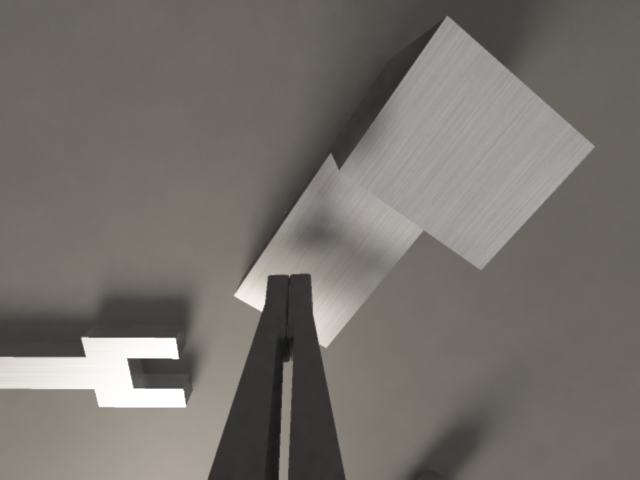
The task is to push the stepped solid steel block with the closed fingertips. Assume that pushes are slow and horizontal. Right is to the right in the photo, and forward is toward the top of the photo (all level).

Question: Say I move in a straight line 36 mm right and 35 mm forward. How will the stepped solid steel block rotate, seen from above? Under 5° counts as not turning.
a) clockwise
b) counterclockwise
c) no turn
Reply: c

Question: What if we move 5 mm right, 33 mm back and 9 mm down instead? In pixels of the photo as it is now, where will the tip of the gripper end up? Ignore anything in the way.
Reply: [307, 351]
